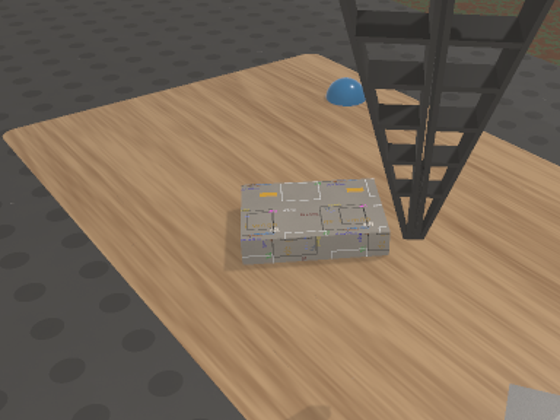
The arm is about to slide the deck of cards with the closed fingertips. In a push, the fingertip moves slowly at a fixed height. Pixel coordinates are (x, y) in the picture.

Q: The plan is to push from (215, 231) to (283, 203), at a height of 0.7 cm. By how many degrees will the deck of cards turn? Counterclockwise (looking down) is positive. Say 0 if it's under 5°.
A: -25
